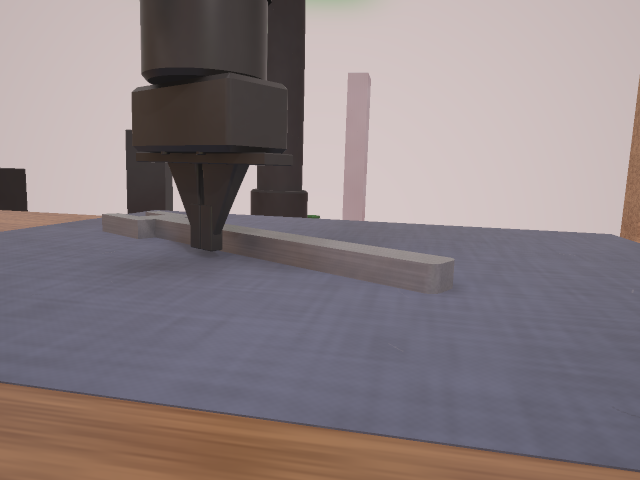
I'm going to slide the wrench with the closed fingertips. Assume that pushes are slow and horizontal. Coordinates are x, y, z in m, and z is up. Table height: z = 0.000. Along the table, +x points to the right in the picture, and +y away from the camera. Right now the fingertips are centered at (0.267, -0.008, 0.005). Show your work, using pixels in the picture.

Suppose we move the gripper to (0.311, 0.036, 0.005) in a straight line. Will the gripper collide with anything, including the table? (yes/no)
Path of the gripper's tip: (206, 248) to (285, 240)
Height above the table: 0.005 m to 0.005 m
After 0.016 m, a finger hits the wrench at (225, 243).
Answer: yes
